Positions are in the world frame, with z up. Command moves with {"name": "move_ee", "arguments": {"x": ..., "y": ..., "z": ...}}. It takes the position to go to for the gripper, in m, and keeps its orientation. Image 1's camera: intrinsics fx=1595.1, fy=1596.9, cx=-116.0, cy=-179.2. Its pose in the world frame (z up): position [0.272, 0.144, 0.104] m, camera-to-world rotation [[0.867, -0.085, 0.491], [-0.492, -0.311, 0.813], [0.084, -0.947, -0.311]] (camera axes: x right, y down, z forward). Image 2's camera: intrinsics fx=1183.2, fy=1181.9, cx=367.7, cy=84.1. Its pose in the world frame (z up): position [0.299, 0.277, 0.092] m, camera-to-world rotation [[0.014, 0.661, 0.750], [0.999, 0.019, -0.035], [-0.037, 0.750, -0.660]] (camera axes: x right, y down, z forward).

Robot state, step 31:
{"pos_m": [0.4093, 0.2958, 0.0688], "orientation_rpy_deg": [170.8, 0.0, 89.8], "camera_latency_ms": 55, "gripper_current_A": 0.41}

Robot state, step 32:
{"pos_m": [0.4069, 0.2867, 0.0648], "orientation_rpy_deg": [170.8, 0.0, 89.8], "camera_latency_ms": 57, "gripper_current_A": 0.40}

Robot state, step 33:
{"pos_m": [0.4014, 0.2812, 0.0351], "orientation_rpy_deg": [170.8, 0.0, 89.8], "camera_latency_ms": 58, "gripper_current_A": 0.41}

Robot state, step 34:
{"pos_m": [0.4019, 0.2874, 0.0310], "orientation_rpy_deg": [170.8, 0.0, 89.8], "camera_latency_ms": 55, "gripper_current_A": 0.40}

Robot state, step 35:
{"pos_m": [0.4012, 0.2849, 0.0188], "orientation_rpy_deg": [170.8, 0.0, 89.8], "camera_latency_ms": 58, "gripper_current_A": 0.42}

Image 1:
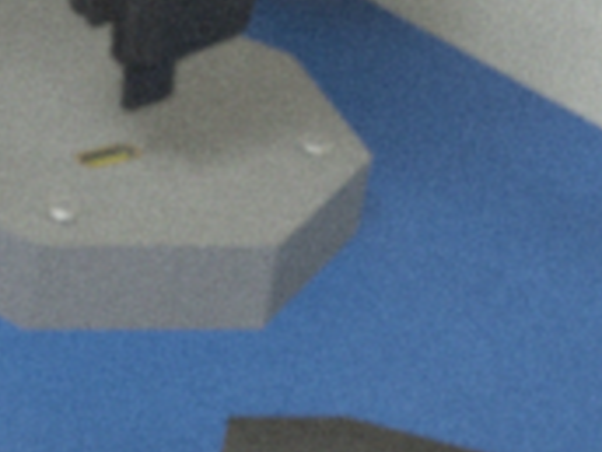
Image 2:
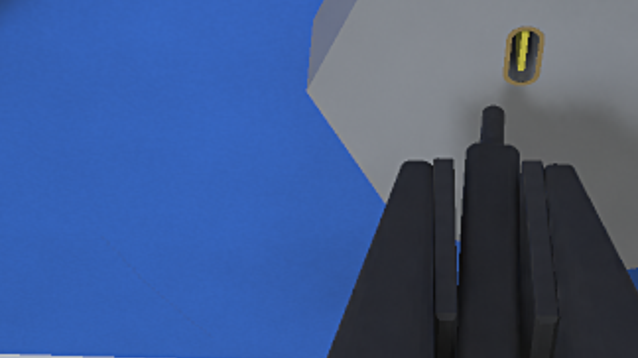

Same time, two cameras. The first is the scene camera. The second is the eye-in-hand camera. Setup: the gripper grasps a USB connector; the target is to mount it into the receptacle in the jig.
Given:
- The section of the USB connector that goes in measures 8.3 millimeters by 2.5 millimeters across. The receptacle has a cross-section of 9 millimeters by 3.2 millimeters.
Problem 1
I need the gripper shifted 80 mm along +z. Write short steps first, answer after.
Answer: Now at [0.4012, 0.2849, 0.0188]
Move by [0.0000, 0.0000, 0.0800]
x: 0.4012 + 0.0000 = 0.4012
y: 0.2849 + 0.0000 = 0.2849
z: 0.0188 + 0.0800 = 0.0988
=> {"name": "move_ee", "arguments": {"x": 0.4012, "y": 0.2849, "z": 0.0988}}
